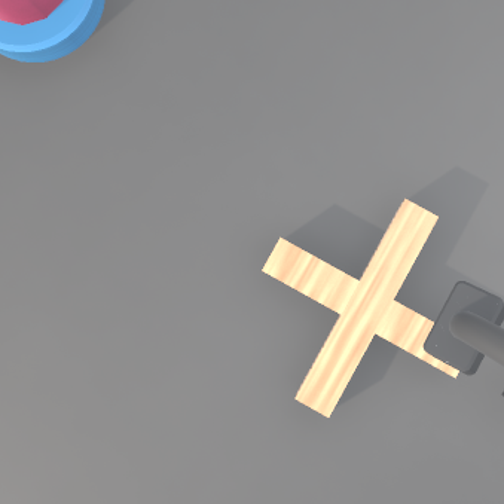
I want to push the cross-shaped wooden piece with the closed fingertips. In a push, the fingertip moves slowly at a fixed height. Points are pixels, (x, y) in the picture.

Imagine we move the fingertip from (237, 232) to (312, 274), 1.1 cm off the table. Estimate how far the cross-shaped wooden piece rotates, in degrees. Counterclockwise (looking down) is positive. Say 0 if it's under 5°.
0
